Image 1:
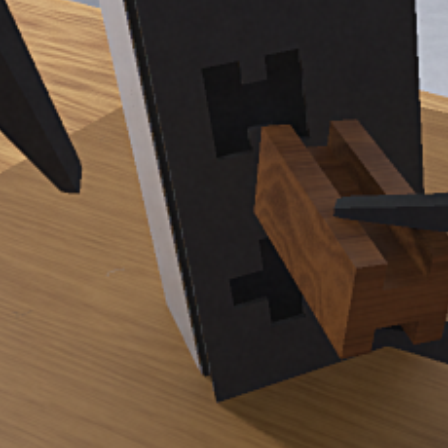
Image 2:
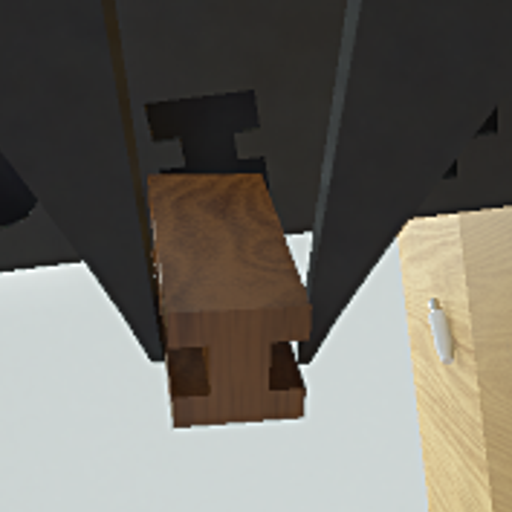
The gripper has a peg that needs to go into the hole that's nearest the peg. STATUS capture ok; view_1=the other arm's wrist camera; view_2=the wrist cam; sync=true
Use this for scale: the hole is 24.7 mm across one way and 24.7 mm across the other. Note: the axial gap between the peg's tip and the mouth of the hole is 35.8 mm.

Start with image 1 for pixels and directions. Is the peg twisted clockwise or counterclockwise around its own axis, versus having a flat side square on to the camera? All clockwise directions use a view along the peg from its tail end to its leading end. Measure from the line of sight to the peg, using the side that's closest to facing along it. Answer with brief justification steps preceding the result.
Across its leading end, its midline runs from (257, 170) to (350, 161)
Square to the camera, that would run from (264, 193) to (345, 138)
So it's rolled about 34° clockwise
Answer: clockwise

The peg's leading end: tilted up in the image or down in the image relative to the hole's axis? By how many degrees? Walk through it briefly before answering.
Leading end at (305, 165)
50 mm back along its center line: (401, 305)
If it were straight, that would be at (400, 278)
The difference has a component of 28.0 px down in the image
At about 4.4 px/mm, that's 28.0 / 4.4 = 6.4 mm
Its tail end leans asin(6.4 / 50) = 7° that way, so its leading end points up in the image
Answer: up, 7°

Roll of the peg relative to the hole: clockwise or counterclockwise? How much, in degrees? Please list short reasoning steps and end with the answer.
Across its leading end, its midline runs from (257, 170) to (350, 161)
Matched to the hole, that would run from (257, 177) to (350, 154)
So it's rolled about 10° clockwise
Answer: clockwise, 10°

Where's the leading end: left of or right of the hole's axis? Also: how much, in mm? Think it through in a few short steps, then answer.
Leading end at (305, 165), hole at (258, 105)
Gap along the axis ≈ 35.8 mm
Pushed straight in, it lands at (253, 105)
Its miss has a component of 4.4 px left
Scale that way ≈ 3.97 px/mm
Offset = 4.4 / 3.97 = 1.1 mm
Answer: left, 1.1 mm
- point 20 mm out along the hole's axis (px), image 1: (285, 137)
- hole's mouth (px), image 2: (209, 150)
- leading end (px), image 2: (206, 226)
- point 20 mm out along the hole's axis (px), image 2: (207, 187)
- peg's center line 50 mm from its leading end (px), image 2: (240, 369)
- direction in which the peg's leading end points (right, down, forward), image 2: [-0.22, -0.61, 0.76]
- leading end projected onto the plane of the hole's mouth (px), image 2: (209, 154)

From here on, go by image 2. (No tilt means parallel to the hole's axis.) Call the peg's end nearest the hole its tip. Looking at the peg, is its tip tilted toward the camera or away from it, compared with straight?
away

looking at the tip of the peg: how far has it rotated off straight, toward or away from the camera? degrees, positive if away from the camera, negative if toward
+2°
